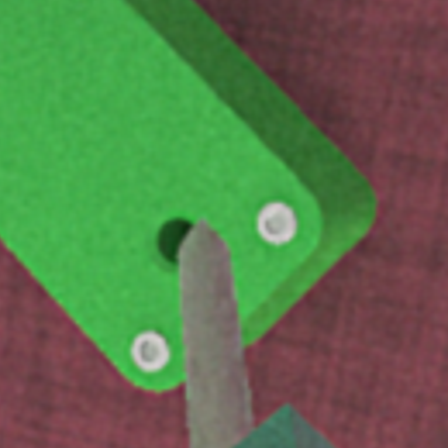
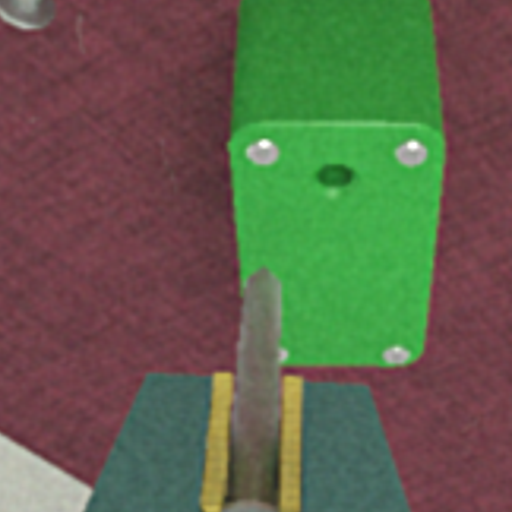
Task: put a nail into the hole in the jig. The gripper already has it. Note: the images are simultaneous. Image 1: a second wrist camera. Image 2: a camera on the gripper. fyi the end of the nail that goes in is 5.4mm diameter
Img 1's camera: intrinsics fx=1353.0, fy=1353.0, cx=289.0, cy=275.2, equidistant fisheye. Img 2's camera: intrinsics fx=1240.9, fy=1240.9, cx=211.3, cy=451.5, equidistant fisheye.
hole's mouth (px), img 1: [175, 241]
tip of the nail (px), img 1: [201, 221]
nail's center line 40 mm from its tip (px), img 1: [221, 432]
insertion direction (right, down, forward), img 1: [0.25, -0.11, 0.96]
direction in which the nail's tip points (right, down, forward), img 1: [-0.10, -0.47, 0.88]
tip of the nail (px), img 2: [263, 268]
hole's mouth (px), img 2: [334, 180]
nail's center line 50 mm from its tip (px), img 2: [255, 424]
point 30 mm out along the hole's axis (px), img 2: [335, 325]
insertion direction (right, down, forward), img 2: [0.06, -0.86, 0.51]
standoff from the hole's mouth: 22.7 mm
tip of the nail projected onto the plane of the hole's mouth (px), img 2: [268, 161]
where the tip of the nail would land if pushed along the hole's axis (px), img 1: [258, 208]

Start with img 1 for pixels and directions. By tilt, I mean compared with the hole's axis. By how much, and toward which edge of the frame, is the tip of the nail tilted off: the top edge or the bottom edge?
25.9° toward the top edge

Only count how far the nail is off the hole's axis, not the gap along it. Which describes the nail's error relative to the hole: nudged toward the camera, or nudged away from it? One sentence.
It's nudged toward the camera.

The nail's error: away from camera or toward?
Toward the camera.

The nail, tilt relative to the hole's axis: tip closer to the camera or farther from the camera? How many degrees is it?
farther, 14.7°
